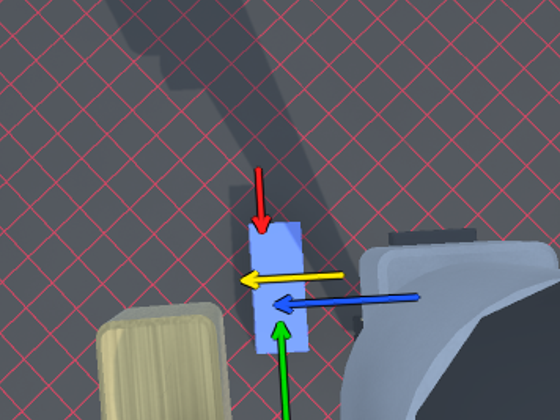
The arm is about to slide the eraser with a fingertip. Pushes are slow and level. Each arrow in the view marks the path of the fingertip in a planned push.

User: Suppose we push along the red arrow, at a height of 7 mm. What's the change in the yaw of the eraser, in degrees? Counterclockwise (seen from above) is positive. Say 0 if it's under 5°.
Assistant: 0
